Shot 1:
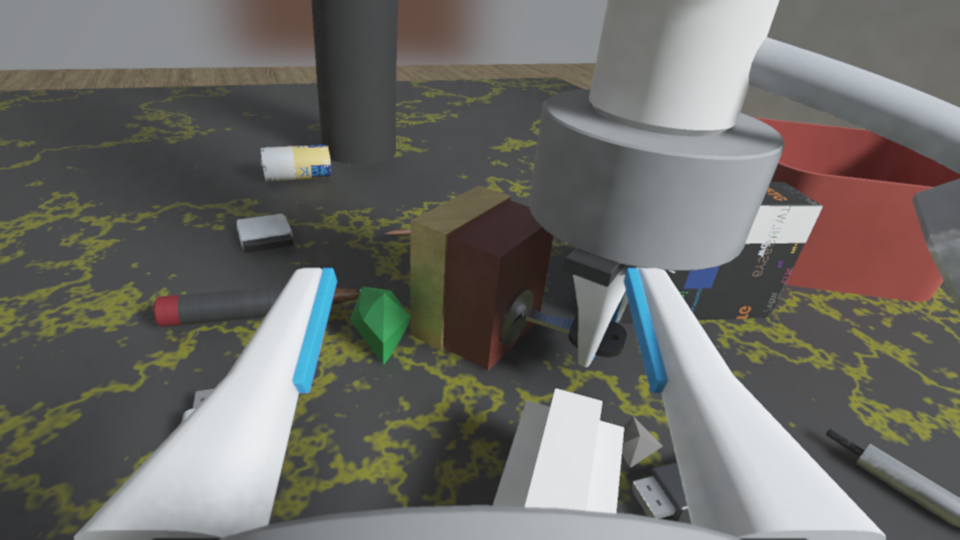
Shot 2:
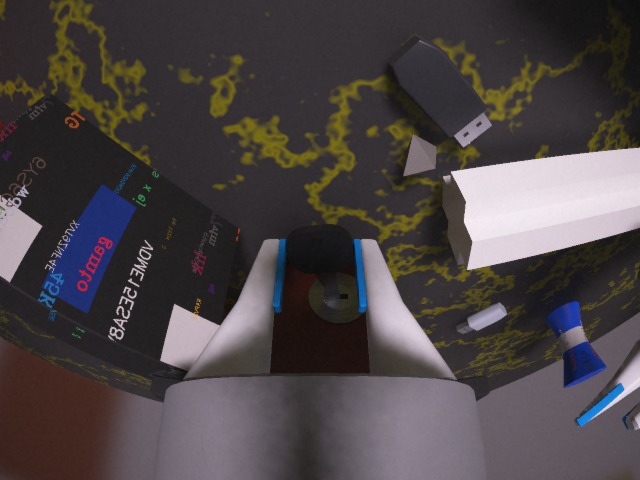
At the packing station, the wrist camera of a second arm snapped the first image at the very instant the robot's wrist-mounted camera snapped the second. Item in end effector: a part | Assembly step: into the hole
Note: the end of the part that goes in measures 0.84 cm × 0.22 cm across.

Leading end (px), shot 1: (522, 311)
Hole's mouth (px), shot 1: (518, 317)
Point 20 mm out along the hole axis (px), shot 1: (555, 334)
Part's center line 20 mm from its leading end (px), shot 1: (562, 324)
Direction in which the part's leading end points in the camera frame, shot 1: [-0.92, -0.27, 0.29]
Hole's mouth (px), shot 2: (338, 296)
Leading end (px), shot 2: (332, 299)
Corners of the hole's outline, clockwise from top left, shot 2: (328, 293), (347, 294), (348, 299), (329, 299)
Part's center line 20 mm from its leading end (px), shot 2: (326, 275)
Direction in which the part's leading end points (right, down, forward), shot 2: [0.16, 0.66, 0.73]
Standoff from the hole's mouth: 0 mm
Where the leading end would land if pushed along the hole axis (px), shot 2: (332, 300)
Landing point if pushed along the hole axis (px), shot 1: (522, 311)
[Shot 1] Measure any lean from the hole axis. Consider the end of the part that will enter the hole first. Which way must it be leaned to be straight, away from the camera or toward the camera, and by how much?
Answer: Away from the camera, 9°
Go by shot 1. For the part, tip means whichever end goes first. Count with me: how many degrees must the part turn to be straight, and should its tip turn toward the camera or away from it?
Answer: 9 degrees, away from the camera.
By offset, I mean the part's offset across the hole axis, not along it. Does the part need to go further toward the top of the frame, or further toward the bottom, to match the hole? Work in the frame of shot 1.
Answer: Further toward the bottom
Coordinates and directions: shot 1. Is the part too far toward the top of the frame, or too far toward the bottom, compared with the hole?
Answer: Too far toward the top
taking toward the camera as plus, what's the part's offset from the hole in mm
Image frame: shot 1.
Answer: -1 mm
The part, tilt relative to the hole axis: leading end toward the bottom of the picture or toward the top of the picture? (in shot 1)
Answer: Down
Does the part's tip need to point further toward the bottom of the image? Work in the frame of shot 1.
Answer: No
